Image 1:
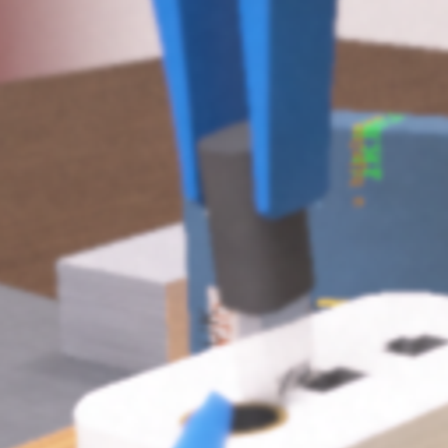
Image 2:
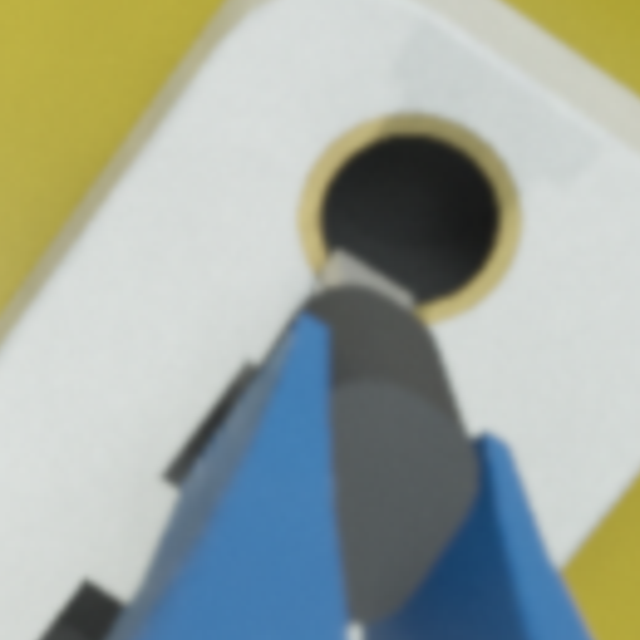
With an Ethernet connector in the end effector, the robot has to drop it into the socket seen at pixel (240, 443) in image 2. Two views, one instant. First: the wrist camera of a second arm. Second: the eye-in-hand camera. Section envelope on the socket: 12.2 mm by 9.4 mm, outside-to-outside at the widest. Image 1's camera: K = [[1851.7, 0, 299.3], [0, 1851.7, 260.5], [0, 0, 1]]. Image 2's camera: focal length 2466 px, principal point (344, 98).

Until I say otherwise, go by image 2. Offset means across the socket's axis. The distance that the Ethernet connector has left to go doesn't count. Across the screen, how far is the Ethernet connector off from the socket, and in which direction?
5.8 mm to the right
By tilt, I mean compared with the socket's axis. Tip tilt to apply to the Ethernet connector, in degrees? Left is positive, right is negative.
-3°
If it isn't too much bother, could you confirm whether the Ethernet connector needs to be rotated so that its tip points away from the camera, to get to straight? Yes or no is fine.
No
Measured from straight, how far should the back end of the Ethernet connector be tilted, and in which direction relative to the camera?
7°, away from the camera
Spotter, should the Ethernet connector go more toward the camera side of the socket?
No
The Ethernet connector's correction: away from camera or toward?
Away from the camera.
